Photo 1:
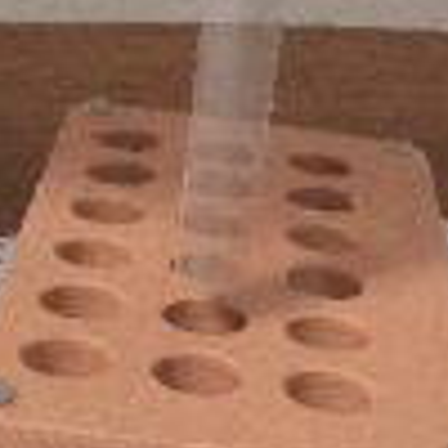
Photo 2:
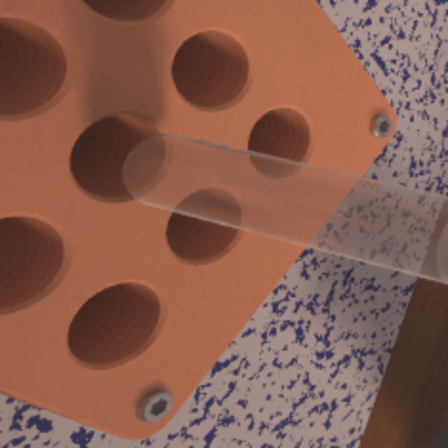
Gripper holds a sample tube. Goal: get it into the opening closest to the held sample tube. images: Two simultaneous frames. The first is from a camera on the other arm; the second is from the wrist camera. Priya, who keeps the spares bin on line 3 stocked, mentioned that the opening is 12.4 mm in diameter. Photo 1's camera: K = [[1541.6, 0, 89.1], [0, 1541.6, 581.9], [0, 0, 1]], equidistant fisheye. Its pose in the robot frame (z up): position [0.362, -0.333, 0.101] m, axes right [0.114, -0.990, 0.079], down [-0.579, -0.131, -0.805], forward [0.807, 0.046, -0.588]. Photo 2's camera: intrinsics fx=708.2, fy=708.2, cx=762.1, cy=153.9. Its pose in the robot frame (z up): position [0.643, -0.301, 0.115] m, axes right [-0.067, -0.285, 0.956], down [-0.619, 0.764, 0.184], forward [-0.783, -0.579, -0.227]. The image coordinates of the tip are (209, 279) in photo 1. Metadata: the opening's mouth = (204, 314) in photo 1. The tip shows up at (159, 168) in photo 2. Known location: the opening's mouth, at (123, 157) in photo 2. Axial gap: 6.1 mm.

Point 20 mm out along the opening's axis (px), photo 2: (231, 183)
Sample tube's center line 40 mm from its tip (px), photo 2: (391, 225)
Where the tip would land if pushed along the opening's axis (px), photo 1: (204, 316)
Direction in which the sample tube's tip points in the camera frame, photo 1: [-0.08, 0.80, 0.59]
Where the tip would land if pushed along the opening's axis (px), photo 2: (128, 160)
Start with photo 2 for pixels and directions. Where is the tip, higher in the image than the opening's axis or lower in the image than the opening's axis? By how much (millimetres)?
Lower, 0.3 mm
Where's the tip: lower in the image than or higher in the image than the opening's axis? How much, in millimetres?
Lower, 0.3 mm
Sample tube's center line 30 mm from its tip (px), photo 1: (234, 84)
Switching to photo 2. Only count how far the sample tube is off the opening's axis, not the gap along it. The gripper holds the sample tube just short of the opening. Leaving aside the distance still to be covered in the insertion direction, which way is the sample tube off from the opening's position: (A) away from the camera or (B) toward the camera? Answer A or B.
A
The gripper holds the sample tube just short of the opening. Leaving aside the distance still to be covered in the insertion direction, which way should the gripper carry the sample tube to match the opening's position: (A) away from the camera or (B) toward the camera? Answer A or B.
B
